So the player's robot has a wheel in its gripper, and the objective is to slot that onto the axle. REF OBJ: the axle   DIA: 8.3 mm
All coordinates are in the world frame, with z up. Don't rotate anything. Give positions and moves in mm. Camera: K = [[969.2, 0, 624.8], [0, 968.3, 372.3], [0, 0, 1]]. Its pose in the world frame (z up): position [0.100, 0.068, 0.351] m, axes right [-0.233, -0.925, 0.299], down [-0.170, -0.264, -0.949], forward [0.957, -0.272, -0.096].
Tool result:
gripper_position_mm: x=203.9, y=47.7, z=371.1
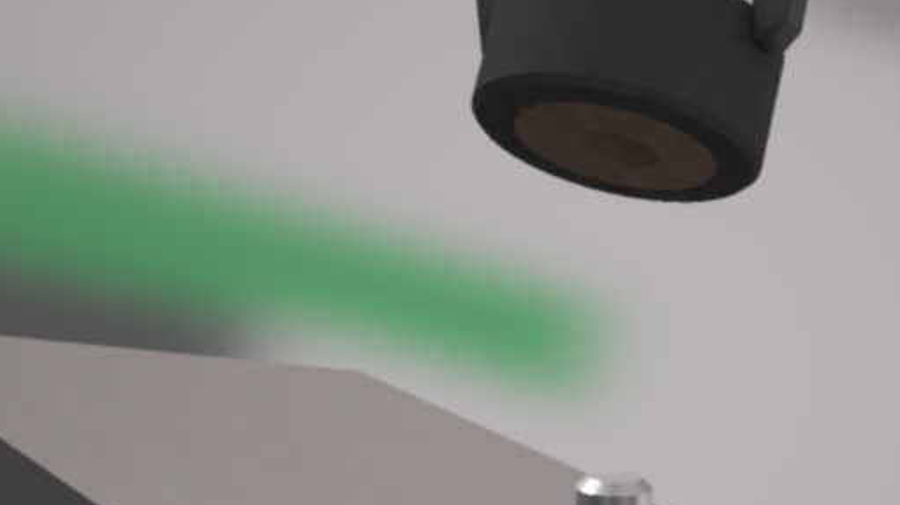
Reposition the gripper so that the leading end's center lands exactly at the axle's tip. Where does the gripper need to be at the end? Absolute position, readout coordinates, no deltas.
x=198.8, y=38.3, z=338.2
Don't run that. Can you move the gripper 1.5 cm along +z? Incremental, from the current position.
x=0.0, y=0.0, z=15.0
